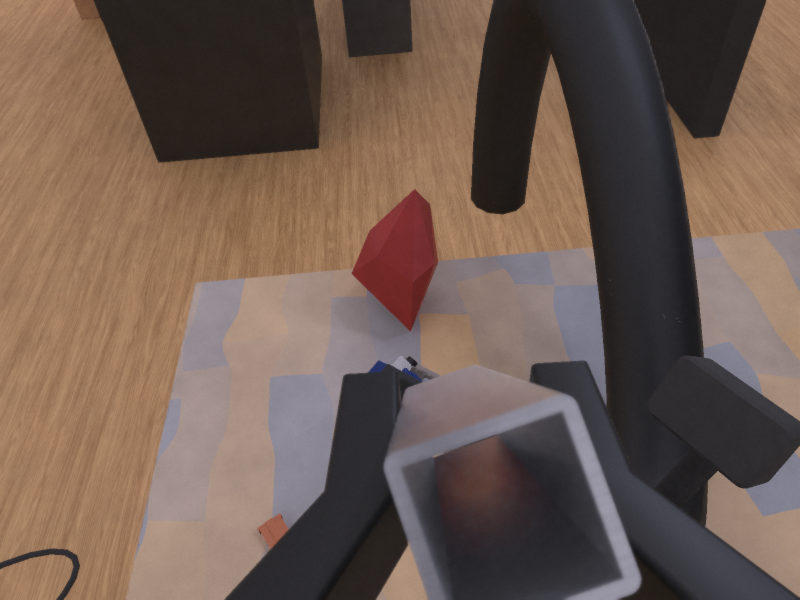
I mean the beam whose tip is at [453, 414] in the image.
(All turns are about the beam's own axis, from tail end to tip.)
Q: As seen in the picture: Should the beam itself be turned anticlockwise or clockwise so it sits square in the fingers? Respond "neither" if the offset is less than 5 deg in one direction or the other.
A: clockwise
